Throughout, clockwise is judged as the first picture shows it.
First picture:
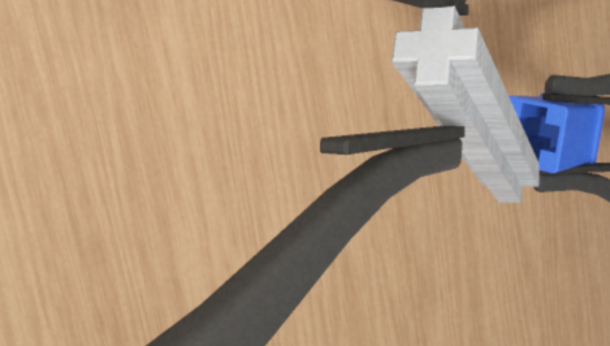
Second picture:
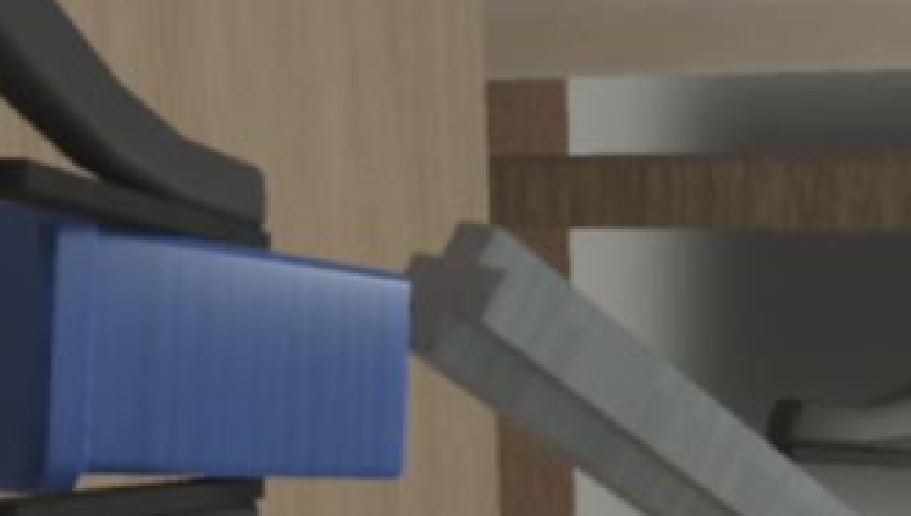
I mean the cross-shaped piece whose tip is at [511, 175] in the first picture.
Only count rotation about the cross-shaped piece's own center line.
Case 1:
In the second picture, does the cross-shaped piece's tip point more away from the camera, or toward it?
toward
